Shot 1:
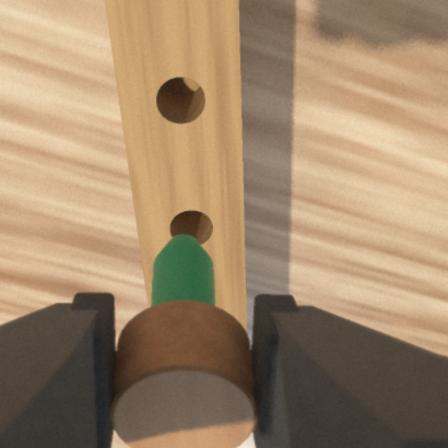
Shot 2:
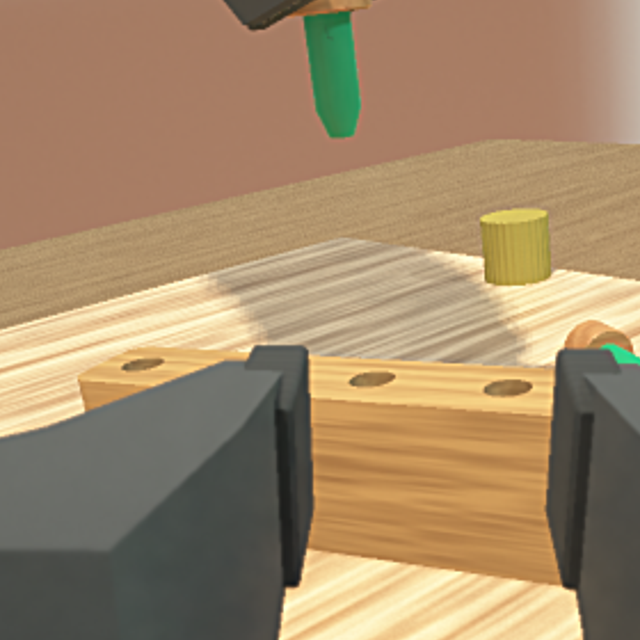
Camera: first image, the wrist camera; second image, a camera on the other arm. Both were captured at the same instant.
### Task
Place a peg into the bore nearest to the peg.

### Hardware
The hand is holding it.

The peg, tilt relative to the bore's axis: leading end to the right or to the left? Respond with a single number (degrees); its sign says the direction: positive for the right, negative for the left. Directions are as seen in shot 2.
0
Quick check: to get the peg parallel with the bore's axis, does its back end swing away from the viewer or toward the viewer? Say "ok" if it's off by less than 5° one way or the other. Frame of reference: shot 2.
ok
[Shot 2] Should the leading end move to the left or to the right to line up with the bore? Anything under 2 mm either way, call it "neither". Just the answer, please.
neither
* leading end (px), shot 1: (183, 247)
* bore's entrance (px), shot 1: (180, 100)
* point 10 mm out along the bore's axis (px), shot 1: (180, 121)
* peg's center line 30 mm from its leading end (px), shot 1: (183, 372)
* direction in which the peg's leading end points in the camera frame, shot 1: [-0.01, -0.67, 0.74]
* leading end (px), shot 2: (342, 136)
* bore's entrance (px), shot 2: (372, 379)
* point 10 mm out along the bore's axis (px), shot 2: (366, 339)
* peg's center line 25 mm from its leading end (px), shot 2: (326, 14)
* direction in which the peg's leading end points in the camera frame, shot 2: [0.10, 0.93, 0.36]
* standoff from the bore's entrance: 0.0564 m
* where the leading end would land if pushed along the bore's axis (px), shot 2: (372, 378)
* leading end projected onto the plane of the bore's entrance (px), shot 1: (181, 101)
